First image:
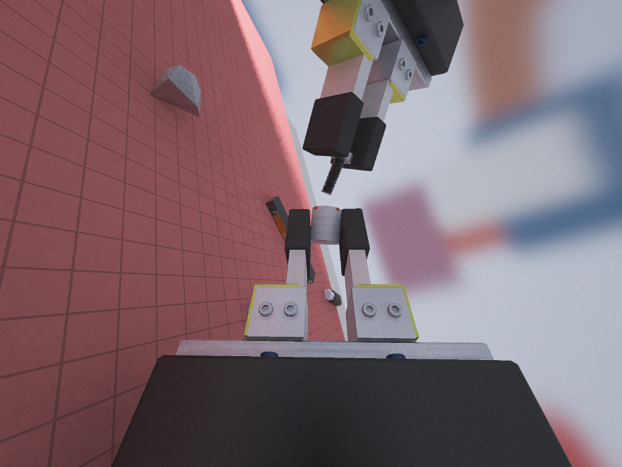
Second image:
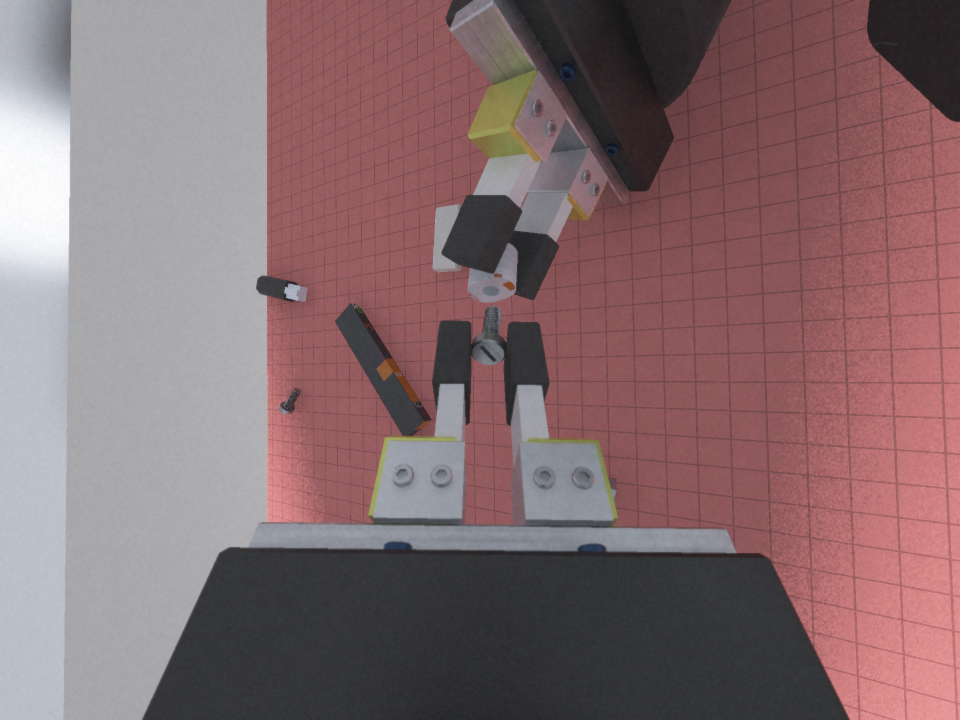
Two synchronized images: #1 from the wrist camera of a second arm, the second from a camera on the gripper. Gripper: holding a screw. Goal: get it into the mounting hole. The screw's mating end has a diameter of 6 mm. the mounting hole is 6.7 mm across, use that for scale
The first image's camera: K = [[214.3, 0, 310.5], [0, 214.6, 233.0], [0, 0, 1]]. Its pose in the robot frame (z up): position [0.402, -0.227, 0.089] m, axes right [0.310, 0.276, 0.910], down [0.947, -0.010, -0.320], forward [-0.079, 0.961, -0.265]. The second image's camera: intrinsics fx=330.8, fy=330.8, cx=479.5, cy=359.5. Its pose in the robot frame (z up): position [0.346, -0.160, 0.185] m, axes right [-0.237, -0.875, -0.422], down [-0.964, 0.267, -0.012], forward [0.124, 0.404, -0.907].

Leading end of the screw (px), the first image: (326, 193)
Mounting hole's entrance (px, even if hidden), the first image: (326, 211)
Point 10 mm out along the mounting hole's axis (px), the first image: (327, 192)
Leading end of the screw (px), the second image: (493, 311)
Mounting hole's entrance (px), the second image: (490, 291)
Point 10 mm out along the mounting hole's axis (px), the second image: (488, 314)
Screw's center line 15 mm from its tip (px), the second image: (489, 339)
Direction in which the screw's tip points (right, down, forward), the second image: [0.10, -0.71, 0.70]
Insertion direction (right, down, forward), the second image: [0.09, -0.93, 0.36]
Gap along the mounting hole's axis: 8.8 mm
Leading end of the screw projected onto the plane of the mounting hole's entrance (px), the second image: (494, 291)
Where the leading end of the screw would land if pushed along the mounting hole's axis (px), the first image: (324, 210)
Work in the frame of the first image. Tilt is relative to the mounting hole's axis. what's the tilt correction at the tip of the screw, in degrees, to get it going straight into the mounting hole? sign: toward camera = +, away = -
+15°
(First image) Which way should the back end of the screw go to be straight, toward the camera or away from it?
Away from the camera, by 15°.
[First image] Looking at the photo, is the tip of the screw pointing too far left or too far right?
It's pointing too far left.
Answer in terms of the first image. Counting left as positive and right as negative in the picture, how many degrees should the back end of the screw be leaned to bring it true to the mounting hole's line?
18°
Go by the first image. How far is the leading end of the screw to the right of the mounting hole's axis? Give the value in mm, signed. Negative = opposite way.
-0.8
